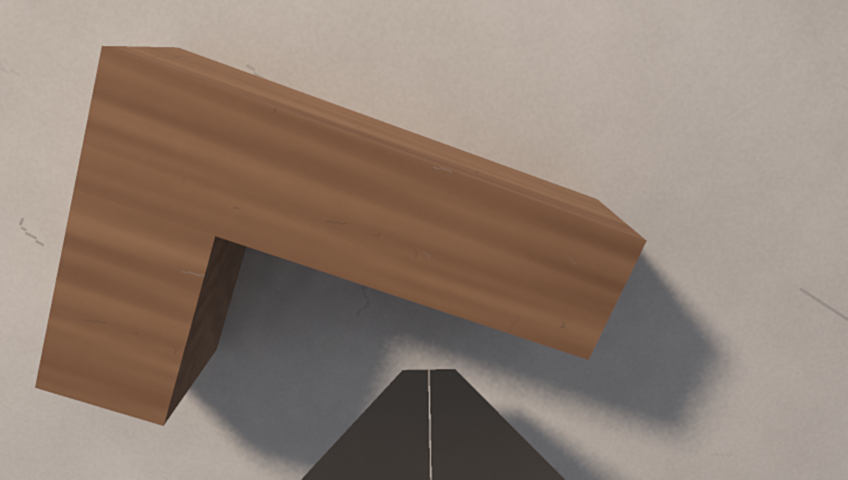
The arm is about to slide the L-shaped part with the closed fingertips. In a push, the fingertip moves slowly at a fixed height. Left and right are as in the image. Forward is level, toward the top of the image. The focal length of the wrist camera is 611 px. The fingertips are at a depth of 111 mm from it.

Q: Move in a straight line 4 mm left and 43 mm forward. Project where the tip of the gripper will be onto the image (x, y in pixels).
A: [407, 154]

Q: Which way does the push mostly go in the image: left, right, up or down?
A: up

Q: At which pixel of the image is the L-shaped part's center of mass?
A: [305, 221]

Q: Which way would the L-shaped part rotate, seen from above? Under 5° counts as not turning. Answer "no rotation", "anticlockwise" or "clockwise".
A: anticlockwise

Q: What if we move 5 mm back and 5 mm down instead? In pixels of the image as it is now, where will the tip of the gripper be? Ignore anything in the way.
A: [429, 402]
